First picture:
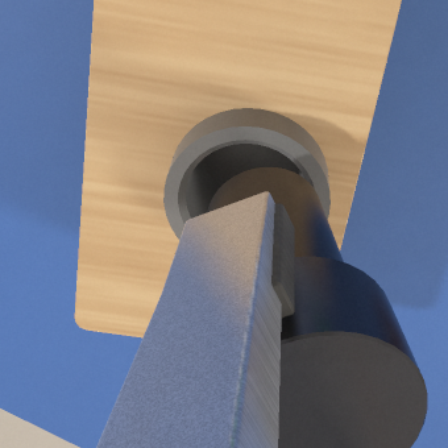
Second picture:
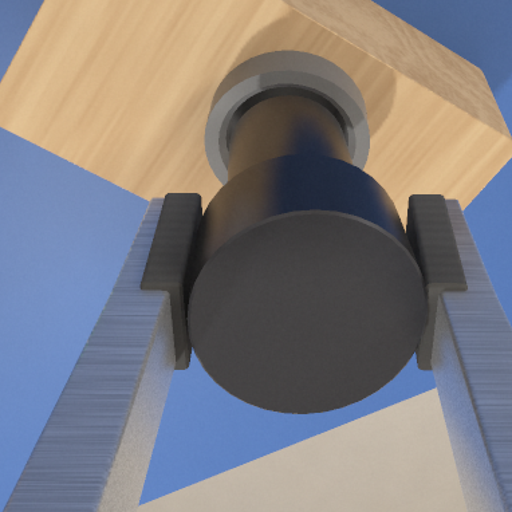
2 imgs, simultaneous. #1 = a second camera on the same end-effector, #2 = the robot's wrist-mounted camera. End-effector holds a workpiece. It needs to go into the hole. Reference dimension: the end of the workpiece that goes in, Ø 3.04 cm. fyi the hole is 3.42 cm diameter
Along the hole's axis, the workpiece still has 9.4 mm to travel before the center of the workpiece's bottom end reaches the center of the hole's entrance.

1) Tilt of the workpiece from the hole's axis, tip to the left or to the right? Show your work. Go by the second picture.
Tip at (287, 146)
50 mm back along its center line: (300, 247)
If it were straight, that would be at (280, 277)
The difference has a component of 17.9 px to the right
At about 4.91 px/mm, that's 17.9 / 4.91 = 3.6 mm
Its tail end leans asin(3.6 / 50) = 4° that way, so its tip points to the left
Answer: left
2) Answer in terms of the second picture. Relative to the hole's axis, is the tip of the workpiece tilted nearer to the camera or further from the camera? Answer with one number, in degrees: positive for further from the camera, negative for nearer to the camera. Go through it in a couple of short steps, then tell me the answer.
If it were straight, the workpiece would be seen about 32° from end-on
It's seen about 24° from end-on
Its tail end leans 32 - 24 = 8° nearer to the camera, so its tip points further from the camera
Answer: 8
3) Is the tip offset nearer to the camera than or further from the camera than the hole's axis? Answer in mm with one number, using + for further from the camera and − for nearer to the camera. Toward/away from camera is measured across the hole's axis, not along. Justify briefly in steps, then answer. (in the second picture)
The second picture: tip at (287, 146), hole at (287, 144)
The first picture: tip at (263, 214), hole at (247, 202)
Let g be the gap along the axis, d the offset away from the second picture's camera, and s the offset to the right in the second picture
s ≈ 0.0 mm
In the second picture it looks 0.6 mm out along the axis: 0.53 g + 0.85 d = 0.6
In the first picture it looks 4.6 mm across the axis (right is positive): -0.89 d + 0.45 s = 4.6
Solving: g = 9.4 mm, d = -5.2 mm
Answer: -5.2
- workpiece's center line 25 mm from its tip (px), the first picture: (277, 269)
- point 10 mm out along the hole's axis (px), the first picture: (245, 221)
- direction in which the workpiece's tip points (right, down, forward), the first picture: [-0.17, -0.47, 0.87]
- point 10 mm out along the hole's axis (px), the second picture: (286, 164)
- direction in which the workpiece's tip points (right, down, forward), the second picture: [-0.09, -0.32, 0.94]
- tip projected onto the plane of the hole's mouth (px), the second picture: (288, 128)
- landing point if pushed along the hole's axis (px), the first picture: (264, 197)
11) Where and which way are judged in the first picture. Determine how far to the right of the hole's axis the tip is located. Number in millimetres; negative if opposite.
4.7
